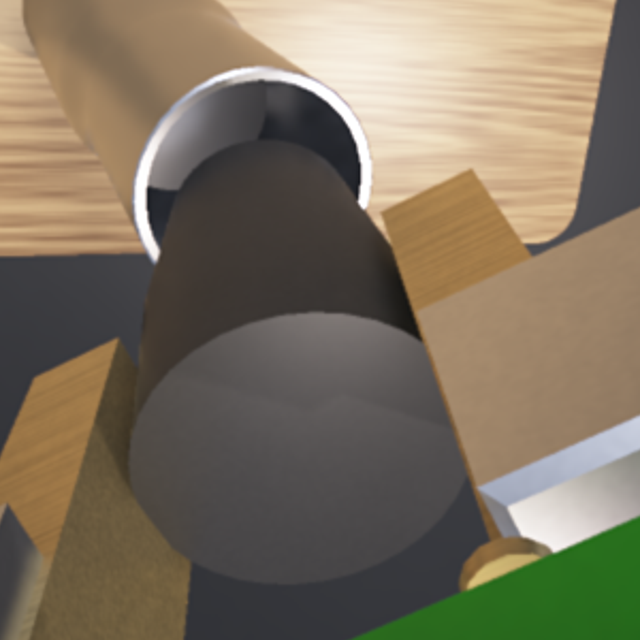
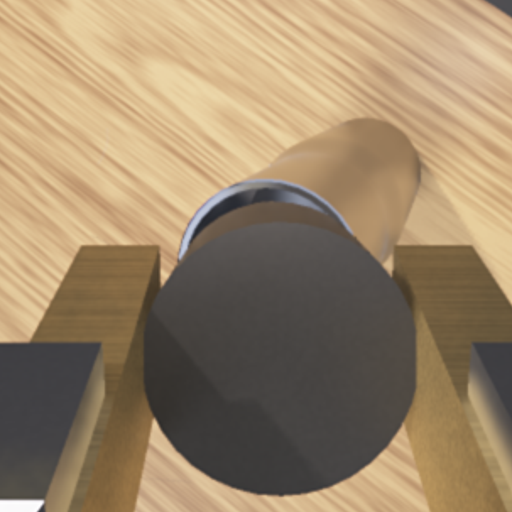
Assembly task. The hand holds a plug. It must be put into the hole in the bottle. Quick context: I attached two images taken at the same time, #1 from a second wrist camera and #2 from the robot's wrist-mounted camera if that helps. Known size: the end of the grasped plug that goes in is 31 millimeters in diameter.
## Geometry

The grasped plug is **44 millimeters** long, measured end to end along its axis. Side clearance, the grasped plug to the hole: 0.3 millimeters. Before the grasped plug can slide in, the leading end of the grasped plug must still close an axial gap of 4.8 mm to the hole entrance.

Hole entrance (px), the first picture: [257, 190]
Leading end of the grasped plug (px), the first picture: [261, 221]
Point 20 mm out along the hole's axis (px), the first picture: [307, 246]
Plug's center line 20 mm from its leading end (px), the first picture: [277, 308]
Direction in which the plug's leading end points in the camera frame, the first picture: [-0.09, -0.41, 0.91]
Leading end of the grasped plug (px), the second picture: [272, 271]
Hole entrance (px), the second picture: [267, 275]
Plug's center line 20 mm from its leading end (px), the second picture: [275, 303]
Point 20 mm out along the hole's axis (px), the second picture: [236, 307]
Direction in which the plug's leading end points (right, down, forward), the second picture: [0.00, -0.05, 1.00]
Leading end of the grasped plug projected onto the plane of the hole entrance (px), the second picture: [278, 264]
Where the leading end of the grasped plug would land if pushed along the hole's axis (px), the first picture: [251, 209]
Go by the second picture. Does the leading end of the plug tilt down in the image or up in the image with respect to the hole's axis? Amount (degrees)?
Down, 1°
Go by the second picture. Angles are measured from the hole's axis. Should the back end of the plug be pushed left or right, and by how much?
Left, 15°
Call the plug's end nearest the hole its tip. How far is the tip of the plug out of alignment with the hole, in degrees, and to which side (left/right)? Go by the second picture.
15 degrees, left
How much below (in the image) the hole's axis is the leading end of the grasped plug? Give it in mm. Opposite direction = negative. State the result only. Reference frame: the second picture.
-2
